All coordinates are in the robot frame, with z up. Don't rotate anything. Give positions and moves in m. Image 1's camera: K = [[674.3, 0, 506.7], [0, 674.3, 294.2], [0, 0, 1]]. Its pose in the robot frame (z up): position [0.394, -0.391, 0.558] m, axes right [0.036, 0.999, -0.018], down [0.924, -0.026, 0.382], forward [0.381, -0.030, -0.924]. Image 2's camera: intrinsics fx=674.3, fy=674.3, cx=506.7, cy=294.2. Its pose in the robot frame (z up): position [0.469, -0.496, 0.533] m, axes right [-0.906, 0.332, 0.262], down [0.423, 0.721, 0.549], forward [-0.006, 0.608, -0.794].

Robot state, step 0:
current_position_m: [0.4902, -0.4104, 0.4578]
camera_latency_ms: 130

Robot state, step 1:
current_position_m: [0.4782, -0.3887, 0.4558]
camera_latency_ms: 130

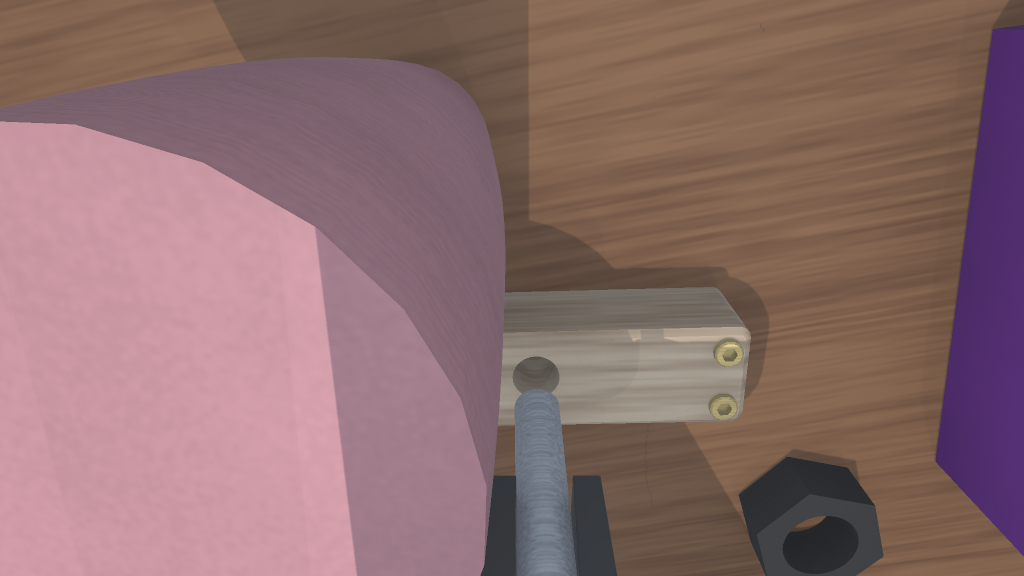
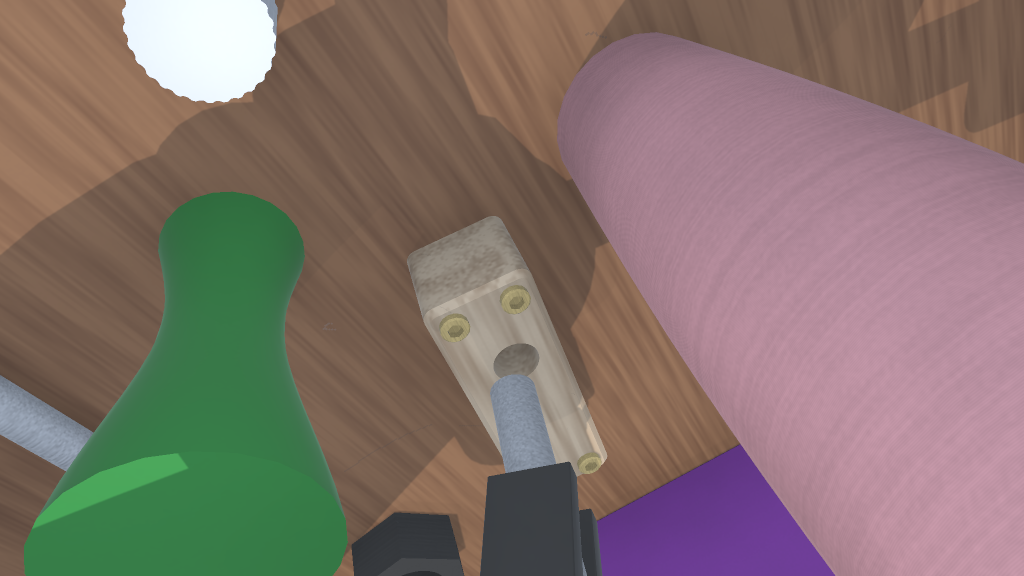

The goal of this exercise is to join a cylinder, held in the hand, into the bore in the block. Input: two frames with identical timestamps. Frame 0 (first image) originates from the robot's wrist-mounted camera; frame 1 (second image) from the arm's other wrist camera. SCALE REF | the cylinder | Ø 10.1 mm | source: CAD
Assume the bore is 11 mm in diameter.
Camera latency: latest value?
130 ms
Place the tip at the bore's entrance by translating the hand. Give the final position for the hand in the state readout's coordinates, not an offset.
[0.4749, -0.3887, 0.4479]
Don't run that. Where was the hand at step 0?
[0.4902, -0.4104, 0.4578]
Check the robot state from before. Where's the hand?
[0.4782, -0.3887, 0.4558]
